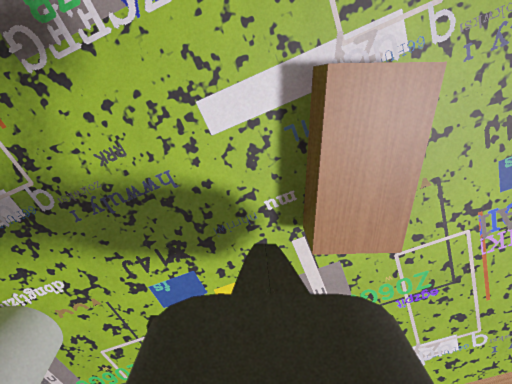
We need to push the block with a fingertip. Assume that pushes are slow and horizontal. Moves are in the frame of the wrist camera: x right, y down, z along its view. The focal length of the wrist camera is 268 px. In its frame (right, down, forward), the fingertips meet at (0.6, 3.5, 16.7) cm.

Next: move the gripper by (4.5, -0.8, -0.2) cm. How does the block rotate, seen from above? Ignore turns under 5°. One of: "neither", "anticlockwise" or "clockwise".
anticlockwise
